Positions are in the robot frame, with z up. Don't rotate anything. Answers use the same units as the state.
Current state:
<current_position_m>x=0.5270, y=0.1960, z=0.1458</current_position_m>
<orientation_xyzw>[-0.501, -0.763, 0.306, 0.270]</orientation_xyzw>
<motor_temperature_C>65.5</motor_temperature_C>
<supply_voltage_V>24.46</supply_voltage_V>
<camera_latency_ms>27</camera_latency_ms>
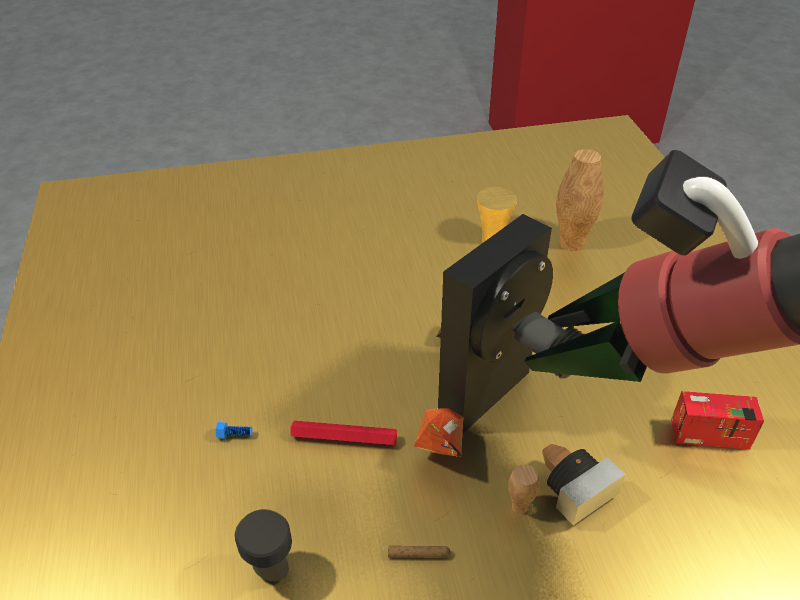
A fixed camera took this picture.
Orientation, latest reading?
[-0.501, -0.763, 0.306, 0.270]
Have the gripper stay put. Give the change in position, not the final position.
x=0.0000, y=0.0000, z=0.0000
